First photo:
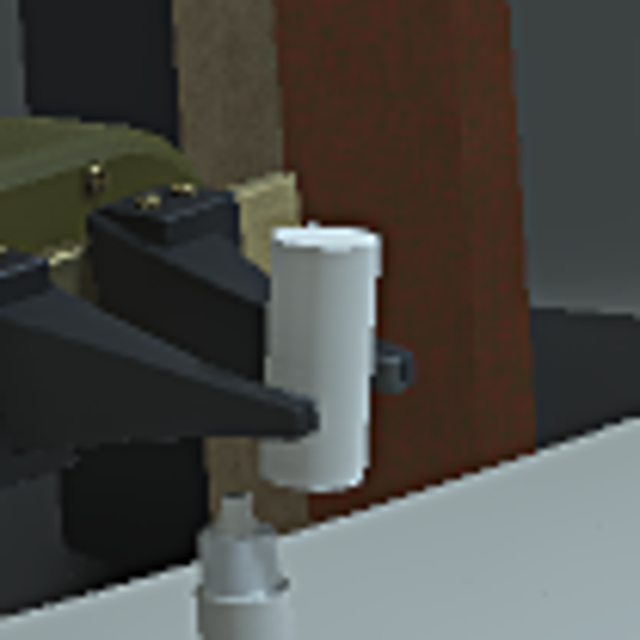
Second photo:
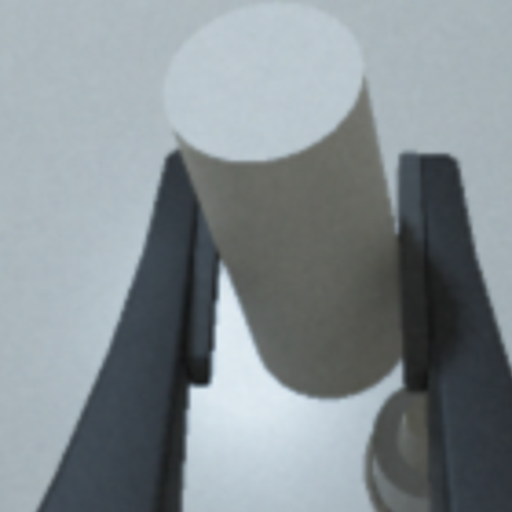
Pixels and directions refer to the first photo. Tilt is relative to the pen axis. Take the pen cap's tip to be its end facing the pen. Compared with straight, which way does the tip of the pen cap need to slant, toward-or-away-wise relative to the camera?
Toward the camera
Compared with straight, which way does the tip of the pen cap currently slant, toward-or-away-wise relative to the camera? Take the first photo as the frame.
Away from the camera
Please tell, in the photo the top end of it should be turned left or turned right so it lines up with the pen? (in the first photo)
left
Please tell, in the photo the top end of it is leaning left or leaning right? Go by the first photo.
right
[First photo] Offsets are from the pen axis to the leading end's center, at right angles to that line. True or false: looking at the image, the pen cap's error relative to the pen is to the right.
True
